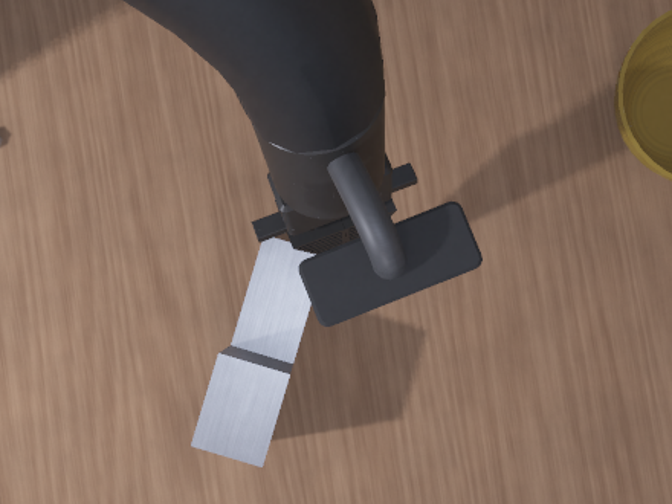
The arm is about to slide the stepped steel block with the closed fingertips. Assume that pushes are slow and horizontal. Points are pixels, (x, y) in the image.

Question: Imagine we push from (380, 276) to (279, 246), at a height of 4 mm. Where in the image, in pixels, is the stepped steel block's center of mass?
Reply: (252, 381)

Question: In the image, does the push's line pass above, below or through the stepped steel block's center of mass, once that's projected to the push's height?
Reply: Above it

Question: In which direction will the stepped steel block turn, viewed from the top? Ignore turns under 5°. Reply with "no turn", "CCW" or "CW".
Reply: CCW
